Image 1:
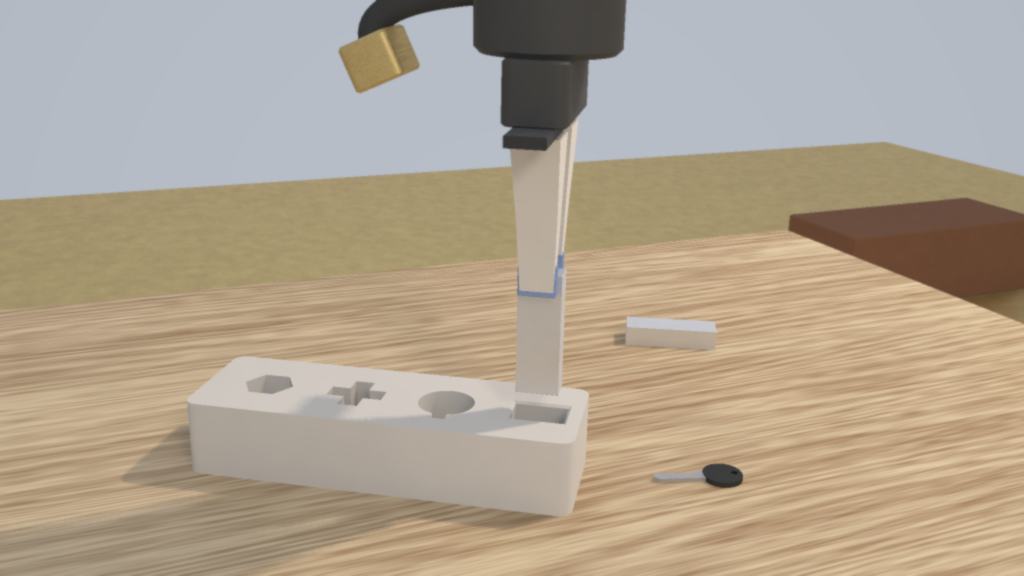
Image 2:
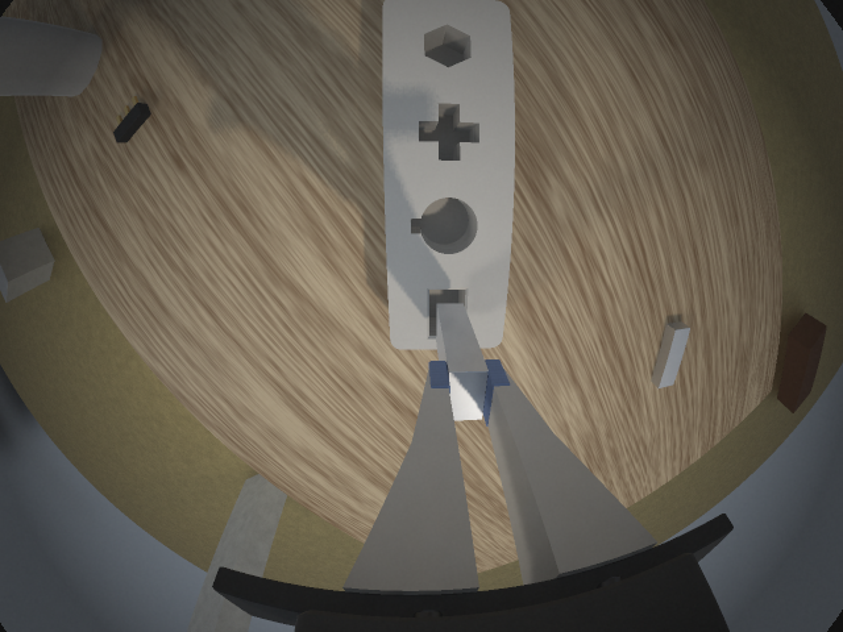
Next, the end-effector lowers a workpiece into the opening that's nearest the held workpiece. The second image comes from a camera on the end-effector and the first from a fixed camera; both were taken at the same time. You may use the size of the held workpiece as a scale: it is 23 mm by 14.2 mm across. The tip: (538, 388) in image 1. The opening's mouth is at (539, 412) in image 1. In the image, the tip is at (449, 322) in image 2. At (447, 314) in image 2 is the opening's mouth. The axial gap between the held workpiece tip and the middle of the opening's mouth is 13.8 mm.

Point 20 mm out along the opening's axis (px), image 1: (540, 377)
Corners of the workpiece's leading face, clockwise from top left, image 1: (519, 381), (561, 385), (557, 396), (515, 391)
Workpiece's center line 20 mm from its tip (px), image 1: (539, 354)
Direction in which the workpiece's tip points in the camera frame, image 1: [-0.02, 0.95, 0.32]
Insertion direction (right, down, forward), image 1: [-0.02, 0.95, 0.31]
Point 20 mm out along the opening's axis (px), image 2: (450, 328)
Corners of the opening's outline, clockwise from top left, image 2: (429, 290), (465, 290), (463, 336), (429, 336)
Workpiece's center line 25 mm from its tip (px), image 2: (454, 344)
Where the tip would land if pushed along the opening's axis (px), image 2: (446, 313)
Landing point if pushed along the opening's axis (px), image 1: (537, 412)
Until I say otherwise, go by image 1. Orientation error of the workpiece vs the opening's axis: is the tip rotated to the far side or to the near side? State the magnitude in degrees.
0°
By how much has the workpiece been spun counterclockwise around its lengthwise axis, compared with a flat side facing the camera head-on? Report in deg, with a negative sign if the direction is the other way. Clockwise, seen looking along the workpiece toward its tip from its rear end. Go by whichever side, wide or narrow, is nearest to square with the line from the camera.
-9
